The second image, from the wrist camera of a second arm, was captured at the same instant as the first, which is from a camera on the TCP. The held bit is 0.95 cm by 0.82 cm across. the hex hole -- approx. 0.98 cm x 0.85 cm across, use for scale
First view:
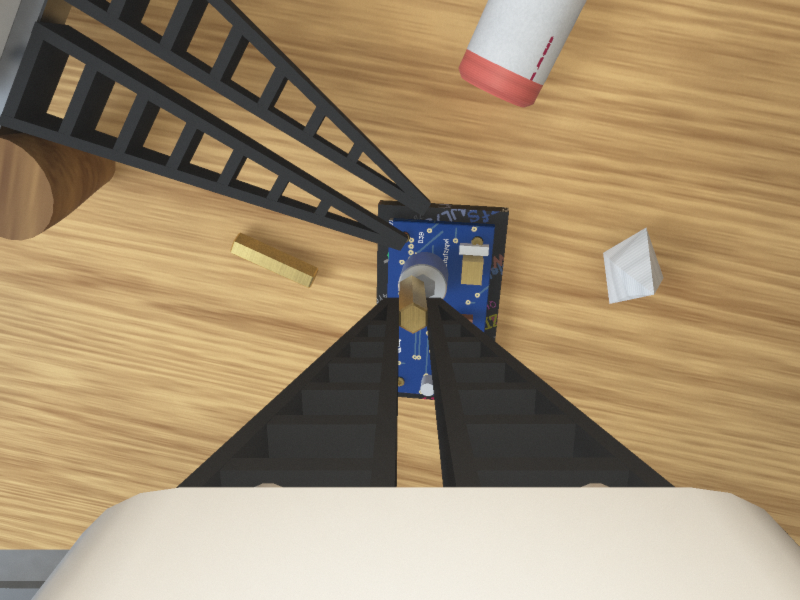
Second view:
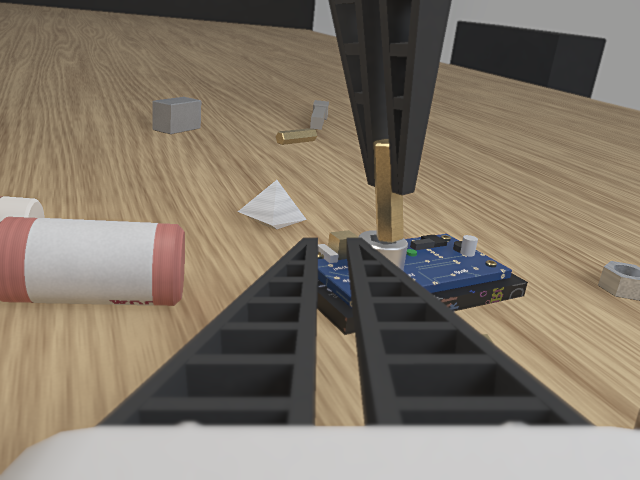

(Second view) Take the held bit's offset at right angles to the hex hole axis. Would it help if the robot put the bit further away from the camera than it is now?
Yes
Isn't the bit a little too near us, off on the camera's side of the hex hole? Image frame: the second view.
Yes
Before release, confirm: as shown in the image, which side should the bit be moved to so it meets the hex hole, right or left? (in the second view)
Left
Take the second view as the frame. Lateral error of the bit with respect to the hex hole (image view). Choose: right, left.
Right
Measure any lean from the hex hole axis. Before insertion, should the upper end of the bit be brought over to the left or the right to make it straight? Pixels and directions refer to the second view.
right
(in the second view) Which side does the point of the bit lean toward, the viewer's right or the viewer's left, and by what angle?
The viewer's right, 9.7°
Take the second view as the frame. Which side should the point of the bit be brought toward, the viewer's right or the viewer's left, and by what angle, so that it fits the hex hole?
The viewer's left, 9.7°
